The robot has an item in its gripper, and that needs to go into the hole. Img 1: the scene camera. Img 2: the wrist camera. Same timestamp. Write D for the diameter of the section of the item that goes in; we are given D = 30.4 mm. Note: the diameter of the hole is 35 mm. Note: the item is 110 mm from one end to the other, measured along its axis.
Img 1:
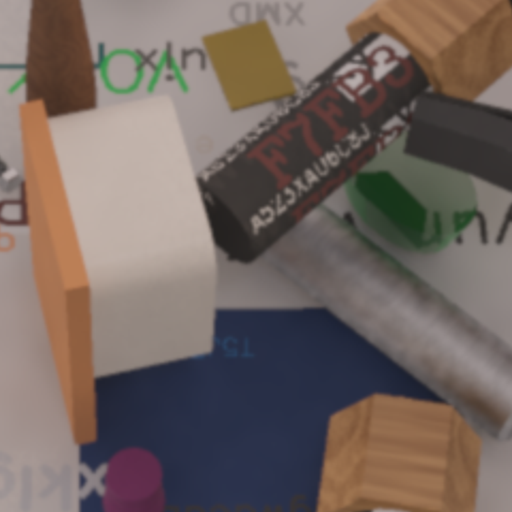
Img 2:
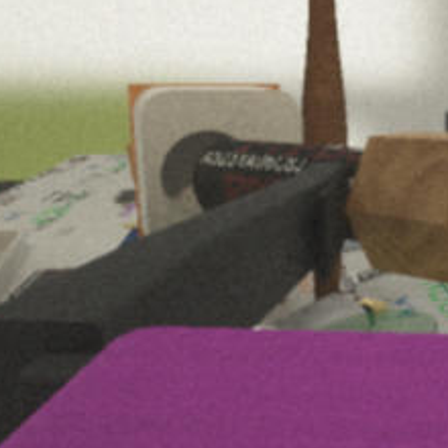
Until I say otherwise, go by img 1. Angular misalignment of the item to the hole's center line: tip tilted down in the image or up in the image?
down
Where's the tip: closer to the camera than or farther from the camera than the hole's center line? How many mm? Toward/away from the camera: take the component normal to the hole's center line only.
2.7 mm farther
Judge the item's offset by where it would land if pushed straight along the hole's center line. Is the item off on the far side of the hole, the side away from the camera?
Yes
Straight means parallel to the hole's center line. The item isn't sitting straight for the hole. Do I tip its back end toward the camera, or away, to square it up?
Toward
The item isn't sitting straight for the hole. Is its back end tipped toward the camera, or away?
Away
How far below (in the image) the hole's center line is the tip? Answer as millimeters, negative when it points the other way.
-4.1
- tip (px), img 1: (218, 223)
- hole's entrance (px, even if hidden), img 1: (194, 242)
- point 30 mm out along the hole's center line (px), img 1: (293, 221)
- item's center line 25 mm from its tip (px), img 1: (279, 172)
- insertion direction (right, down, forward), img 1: [-0.97, 0.20, -0.14]
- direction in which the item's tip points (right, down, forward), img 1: [-0.72, 0.60, -0.35]
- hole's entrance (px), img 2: (209, 175)
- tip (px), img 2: (227, 179)
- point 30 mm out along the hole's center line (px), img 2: (224, 189)
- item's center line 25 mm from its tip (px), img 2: (274, 185)
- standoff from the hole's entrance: 8.6 mm
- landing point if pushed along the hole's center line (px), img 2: (222, 176)
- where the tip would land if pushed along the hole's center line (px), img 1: (190, 229)
